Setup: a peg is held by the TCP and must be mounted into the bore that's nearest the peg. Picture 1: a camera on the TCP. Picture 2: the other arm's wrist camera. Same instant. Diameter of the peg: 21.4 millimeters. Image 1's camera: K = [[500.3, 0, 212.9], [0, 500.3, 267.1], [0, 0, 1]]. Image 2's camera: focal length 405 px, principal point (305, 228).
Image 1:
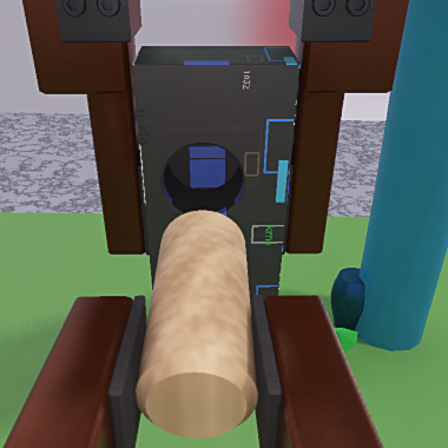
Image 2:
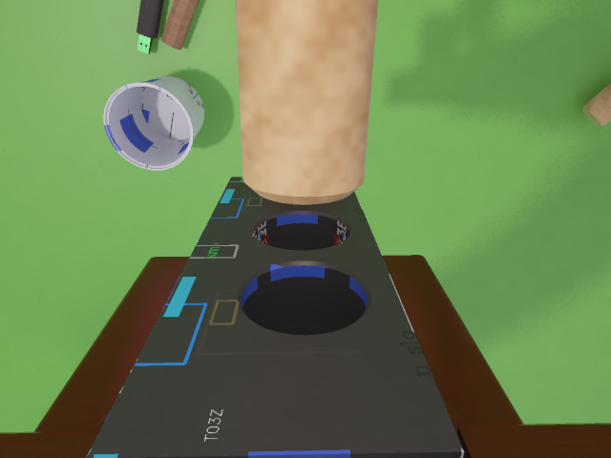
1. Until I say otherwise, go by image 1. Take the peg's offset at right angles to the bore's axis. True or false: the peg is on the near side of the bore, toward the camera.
False
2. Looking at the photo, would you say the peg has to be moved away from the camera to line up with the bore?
No
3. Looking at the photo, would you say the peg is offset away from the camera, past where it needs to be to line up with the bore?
Yes
